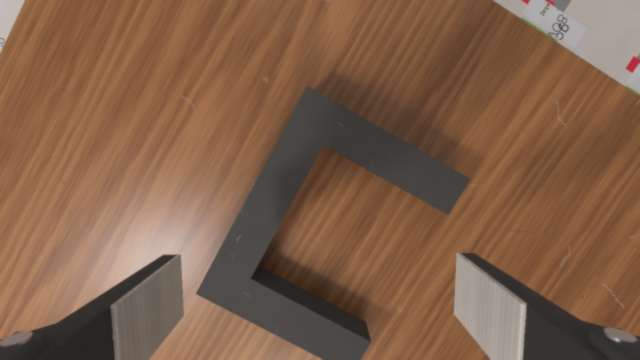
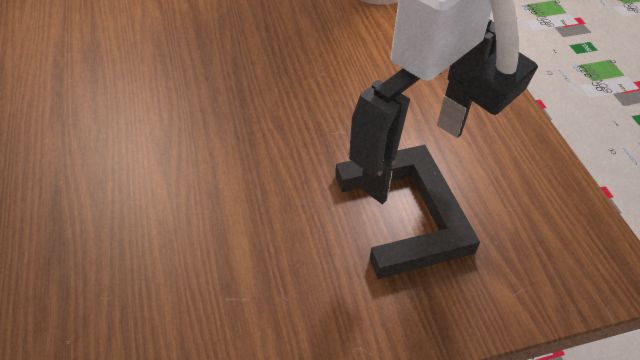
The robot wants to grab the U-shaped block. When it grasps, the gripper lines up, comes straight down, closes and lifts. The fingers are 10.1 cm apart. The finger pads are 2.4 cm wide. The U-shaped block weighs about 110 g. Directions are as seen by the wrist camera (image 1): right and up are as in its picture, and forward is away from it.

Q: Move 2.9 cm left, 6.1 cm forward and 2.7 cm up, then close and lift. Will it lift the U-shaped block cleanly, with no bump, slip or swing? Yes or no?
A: Yes

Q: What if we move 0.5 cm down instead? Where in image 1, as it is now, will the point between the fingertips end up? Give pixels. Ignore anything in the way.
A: [319, 297]

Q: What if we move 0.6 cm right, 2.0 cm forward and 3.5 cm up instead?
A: [332, 187]

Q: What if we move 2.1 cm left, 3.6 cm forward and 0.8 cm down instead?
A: [276, 275]

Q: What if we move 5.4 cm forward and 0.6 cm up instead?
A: [320, 240]

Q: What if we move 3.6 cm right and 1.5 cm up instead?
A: [415, 243]

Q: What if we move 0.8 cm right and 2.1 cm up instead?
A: [339, 226]
